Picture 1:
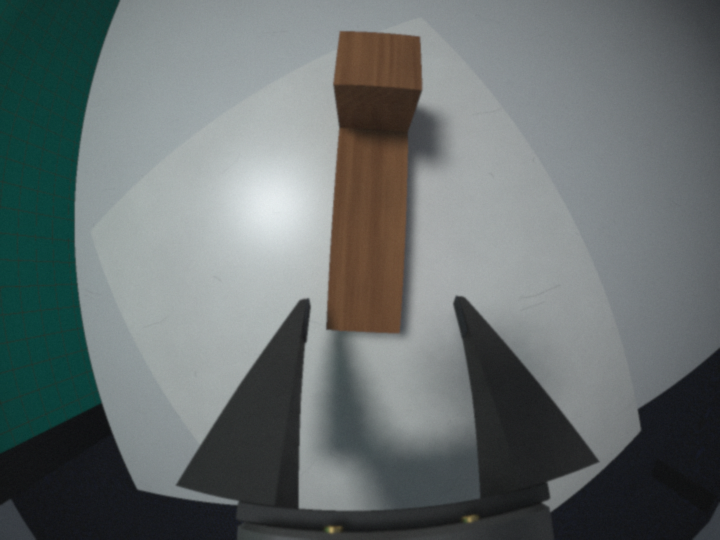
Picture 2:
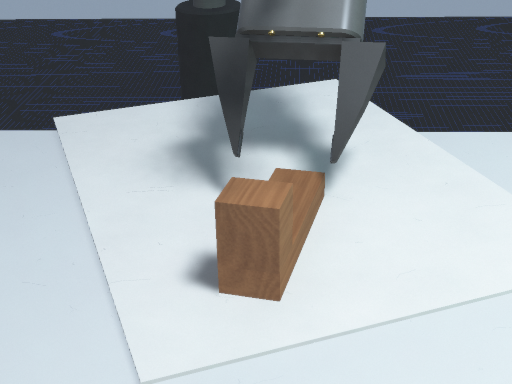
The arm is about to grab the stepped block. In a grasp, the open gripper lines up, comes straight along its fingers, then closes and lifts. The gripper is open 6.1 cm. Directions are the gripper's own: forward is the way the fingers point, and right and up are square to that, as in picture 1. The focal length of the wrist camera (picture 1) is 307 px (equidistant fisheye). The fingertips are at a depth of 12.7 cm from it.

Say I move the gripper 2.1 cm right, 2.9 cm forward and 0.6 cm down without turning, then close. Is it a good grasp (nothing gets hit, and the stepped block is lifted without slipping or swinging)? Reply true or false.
false

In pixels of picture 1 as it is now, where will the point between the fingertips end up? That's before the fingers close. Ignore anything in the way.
(419, 263)
